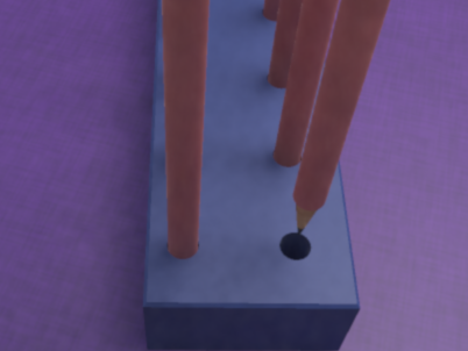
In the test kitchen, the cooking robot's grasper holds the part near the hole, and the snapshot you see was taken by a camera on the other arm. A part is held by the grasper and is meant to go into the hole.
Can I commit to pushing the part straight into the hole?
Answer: Yes. It's lined up and straight, so guide it straight in.

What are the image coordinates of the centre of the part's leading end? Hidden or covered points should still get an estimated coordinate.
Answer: (299, 233)

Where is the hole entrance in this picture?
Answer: (295, 246)

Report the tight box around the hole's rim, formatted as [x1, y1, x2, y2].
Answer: [279, 232, 311, 260]

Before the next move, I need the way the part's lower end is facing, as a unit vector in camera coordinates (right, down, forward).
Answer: [-0.03, 0.57, 0.82]

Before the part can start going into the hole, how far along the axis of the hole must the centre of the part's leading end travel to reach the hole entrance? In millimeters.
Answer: 7 mm

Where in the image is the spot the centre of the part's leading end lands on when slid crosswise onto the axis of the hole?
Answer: (298, 233)

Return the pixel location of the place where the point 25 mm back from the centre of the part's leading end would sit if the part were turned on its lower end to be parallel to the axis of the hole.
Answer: (315, 175)
